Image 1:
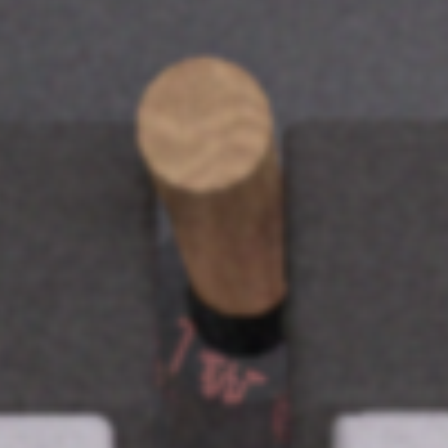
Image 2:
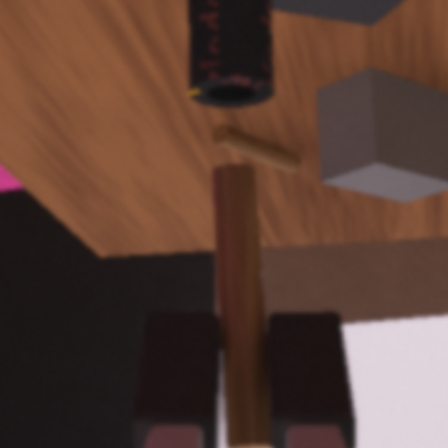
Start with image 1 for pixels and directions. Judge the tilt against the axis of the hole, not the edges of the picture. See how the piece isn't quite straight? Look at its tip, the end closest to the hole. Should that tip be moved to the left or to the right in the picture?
Left
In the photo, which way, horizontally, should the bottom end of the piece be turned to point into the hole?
Left
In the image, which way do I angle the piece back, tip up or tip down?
Tip down
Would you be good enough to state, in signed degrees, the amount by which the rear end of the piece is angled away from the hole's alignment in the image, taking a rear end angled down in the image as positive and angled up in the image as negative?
+3°
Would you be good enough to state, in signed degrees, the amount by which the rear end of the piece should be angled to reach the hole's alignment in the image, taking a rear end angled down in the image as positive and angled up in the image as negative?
-3°
